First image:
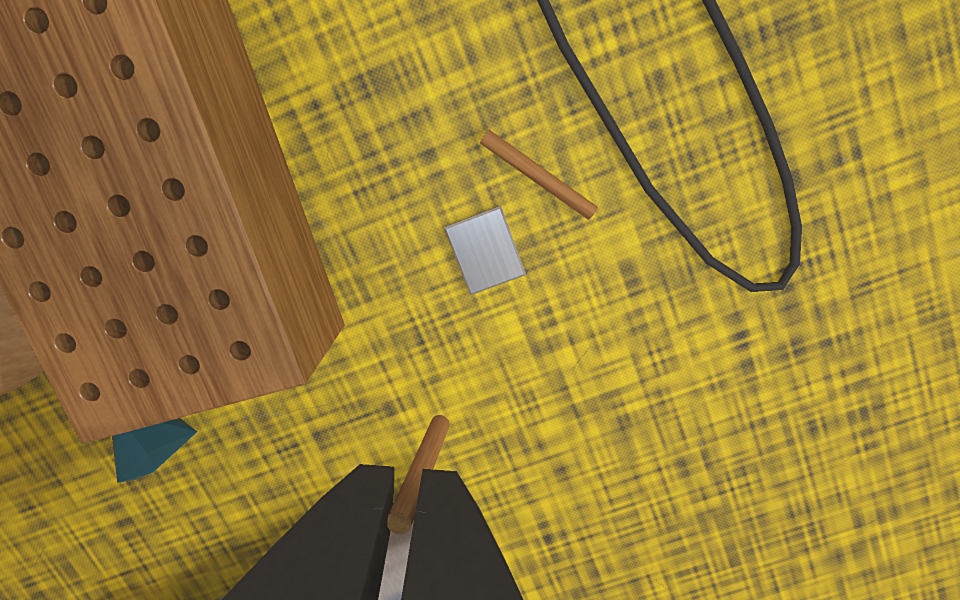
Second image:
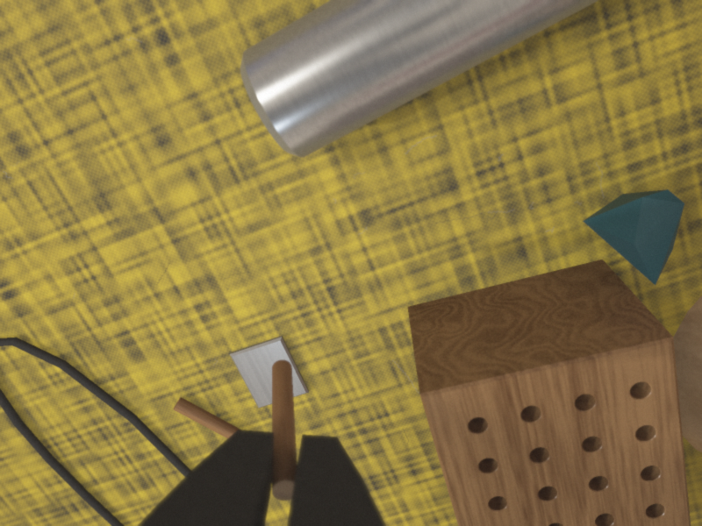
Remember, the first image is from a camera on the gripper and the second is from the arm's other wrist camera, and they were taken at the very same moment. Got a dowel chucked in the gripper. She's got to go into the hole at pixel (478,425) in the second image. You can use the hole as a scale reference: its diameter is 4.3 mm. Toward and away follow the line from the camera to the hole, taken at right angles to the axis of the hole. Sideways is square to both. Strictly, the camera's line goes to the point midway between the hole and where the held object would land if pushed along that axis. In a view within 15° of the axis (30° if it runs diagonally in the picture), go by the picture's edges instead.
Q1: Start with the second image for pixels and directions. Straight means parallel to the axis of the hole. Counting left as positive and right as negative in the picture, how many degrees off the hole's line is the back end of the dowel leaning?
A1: -8°
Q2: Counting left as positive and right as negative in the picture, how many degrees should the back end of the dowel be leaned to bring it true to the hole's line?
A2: 8°
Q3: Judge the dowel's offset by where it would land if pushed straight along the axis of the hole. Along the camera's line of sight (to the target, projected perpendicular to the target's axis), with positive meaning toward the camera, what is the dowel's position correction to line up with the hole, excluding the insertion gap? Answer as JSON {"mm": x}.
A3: {"mm": -17.9}
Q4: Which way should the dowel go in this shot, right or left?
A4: It should go right.
